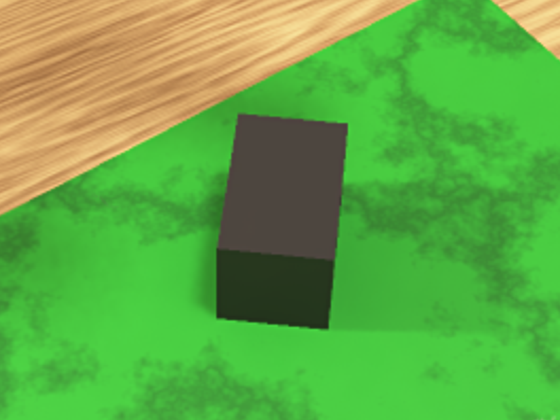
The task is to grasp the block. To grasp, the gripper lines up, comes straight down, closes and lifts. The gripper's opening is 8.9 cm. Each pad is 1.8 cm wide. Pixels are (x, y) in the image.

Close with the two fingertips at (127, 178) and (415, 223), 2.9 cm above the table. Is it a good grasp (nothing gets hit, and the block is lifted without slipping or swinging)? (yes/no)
yes
